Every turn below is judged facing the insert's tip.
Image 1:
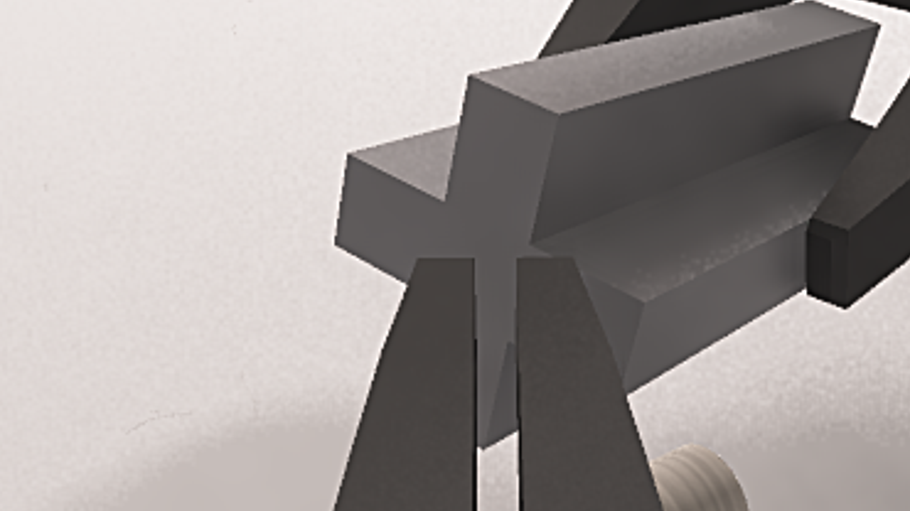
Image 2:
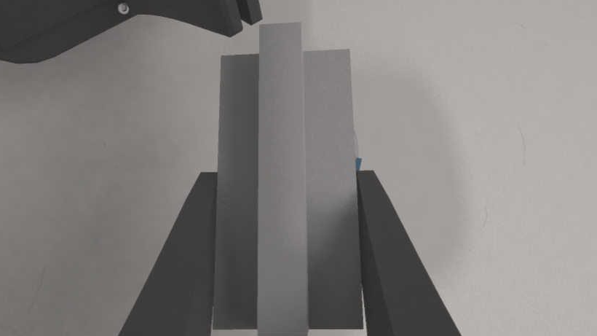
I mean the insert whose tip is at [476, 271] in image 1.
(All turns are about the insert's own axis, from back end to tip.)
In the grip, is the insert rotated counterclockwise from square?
no
